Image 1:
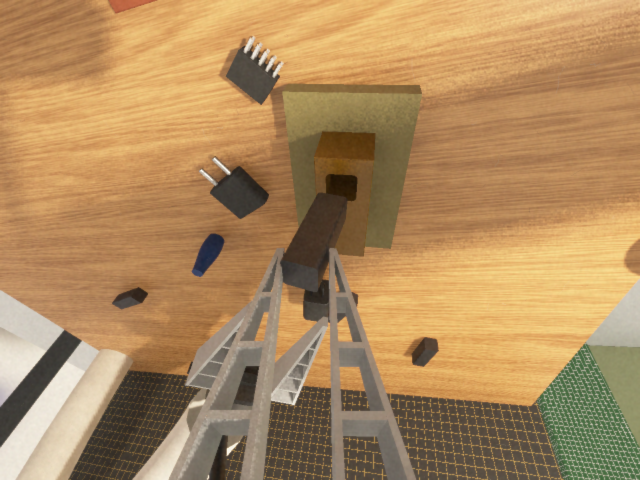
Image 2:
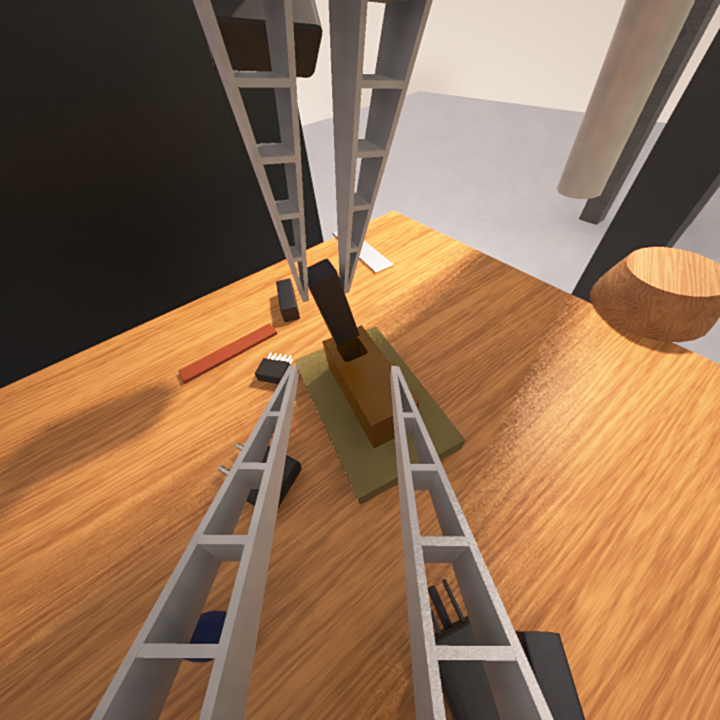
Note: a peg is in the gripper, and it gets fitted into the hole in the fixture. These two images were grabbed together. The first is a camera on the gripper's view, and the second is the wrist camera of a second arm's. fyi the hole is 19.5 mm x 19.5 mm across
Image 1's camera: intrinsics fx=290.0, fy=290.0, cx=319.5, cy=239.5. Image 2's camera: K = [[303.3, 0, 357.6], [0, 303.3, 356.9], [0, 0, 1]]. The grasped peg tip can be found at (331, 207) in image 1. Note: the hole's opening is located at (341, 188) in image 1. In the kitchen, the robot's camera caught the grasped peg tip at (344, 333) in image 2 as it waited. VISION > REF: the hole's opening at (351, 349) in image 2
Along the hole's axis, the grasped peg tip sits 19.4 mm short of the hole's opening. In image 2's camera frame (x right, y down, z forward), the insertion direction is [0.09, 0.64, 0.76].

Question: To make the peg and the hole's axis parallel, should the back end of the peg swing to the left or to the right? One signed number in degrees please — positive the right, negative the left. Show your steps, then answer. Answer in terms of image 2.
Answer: Leading end at (344, 333)
50 mm back along its center line: (320, 276)
If it were straight, that would be at (333, 271)
The difference has a component of 13.4 px to the left
At about 1.75 px/mm, that's 13.4 / 1.75 = 7.7 mm
Its back end leans asin(7.7 / 50) = 9° that way, so its leading end points to the right
Answer: 9
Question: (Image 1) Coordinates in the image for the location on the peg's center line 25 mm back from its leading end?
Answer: (318, 235)
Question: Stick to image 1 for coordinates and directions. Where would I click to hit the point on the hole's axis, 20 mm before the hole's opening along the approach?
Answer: (337, 208)
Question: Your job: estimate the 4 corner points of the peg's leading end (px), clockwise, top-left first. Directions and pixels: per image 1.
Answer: (317, 191), (347, 197), (345, 221), (317, 215)
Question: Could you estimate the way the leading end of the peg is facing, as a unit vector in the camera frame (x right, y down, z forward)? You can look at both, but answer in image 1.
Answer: [0.30, -0.67, 0.68]
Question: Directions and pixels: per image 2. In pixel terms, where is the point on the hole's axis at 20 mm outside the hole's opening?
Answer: (348, 330)
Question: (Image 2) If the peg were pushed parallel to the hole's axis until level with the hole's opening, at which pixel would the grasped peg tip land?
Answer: (347, 351)
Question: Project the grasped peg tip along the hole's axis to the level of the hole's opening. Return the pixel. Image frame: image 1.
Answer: (335, 187)
